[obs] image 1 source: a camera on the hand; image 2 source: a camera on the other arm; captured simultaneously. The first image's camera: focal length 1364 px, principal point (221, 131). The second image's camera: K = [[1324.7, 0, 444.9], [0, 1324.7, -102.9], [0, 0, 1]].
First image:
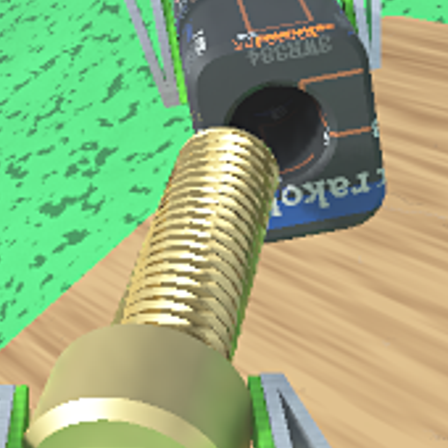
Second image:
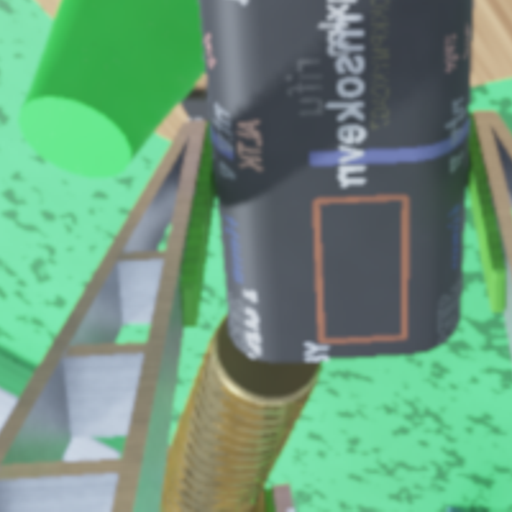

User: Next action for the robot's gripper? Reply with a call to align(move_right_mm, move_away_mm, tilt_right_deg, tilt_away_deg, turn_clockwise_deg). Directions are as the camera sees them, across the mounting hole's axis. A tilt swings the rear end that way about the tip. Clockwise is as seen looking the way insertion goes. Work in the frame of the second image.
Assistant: align(9.1, 1.0, 16, -10, 0)
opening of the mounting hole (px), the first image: (279, 136)
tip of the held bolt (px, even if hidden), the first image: (228, 169)
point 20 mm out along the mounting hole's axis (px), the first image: (295, 183)
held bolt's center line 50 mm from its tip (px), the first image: (153, 399)
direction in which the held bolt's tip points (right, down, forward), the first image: [0.18, -0.52, 0.83]
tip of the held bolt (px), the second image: (269, 347)
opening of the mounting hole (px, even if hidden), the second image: (334, 266)
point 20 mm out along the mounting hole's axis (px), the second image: (337, 369)
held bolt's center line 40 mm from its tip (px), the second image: (207, 487)
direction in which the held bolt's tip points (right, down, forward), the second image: [0.31, -0.74, -0.60]
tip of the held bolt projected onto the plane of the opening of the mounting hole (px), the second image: (264, 277)
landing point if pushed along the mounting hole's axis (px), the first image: (221, 138)
